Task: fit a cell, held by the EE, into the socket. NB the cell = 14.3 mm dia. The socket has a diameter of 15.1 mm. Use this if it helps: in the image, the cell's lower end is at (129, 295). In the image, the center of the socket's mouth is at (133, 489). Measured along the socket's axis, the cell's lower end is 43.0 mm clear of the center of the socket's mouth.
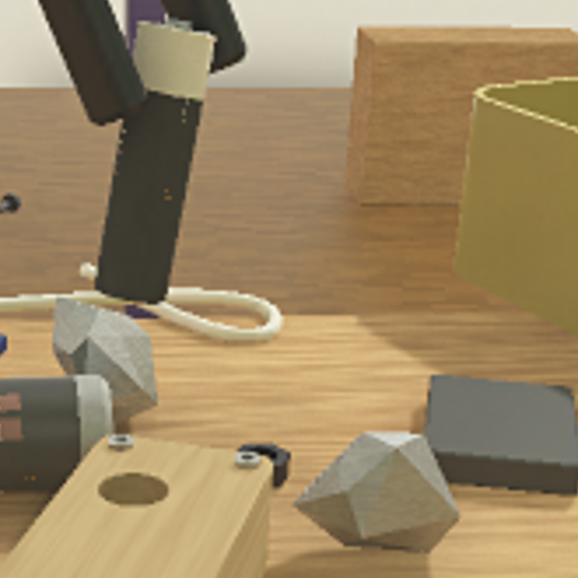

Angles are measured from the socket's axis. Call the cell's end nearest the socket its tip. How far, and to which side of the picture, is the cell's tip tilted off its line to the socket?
10° to the left

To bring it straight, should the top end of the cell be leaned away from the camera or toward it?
Lean it 10 degrees toward the camera.

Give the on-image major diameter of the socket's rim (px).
72 px

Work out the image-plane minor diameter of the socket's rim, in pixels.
33 px

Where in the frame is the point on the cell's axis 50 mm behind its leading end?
(177, 27)

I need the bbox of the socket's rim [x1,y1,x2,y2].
[97, 473, 169, 506]

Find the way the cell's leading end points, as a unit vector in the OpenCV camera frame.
[-0.19, 0.92, 0.34]

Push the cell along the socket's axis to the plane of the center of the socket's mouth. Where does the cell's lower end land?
(128, 491)

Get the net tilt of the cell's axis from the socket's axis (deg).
14°
